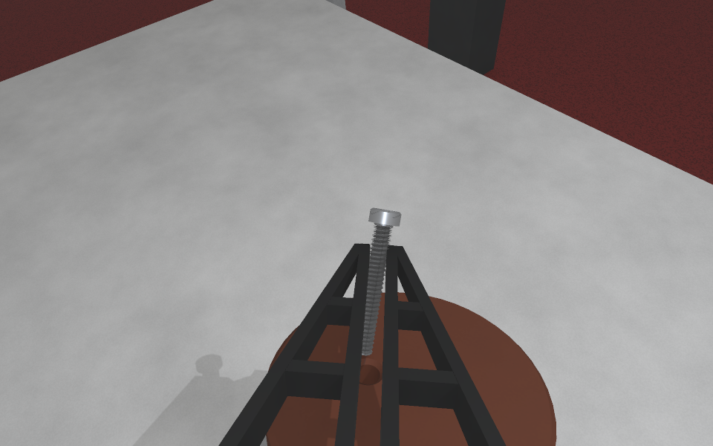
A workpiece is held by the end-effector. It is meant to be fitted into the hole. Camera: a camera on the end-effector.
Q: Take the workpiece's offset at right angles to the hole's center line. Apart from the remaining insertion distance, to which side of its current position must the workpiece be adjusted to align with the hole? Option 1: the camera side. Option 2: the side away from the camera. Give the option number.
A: 1

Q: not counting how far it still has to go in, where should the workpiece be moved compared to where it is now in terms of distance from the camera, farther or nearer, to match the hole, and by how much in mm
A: nearer, 6 mm

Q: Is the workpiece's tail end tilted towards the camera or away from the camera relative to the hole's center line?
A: away

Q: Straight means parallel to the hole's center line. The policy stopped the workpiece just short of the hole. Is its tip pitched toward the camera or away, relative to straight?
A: Its tip is pitched toward the camera.

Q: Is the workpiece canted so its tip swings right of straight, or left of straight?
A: Left

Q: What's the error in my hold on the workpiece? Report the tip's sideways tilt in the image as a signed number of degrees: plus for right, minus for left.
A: -7°
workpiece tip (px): [362, 352]
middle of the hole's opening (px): [367, 371]
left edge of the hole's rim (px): [355, 370]
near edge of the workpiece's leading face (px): [362, 355]
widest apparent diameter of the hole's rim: 25 px
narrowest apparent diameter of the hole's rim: 20 px
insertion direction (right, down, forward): [-0.02, 0.86, 0.52]
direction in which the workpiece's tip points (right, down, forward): [-0.16, 0.99, 0.05]
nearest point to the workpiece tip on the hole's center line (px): [367, 367]
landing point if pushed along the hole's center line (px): [362, 355]
